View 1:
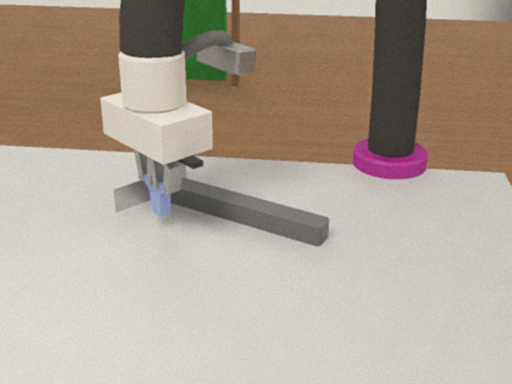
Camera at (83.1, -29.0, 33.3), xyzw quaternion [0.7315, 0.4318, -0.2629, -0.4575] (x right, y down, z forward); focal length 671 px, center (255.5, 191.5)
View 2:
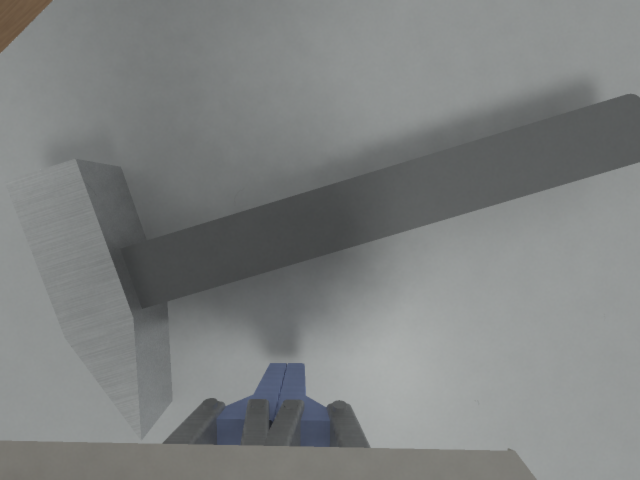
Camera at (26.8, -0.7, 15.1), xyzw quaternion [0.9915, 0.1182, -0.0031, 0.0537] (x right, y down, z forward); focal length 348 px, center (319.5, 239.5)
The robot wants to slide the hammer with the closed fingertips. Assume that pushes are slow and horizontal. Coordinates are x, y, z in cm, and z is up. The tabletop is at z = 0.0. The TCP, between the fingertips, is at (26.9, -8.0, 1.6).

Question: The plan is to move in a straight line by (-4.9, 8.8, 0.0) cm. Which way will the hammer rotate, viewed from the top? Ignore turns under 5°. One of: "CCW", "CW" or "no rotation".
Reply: CCW

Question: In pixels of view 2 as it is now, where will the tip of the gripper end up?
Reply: (213, 134)
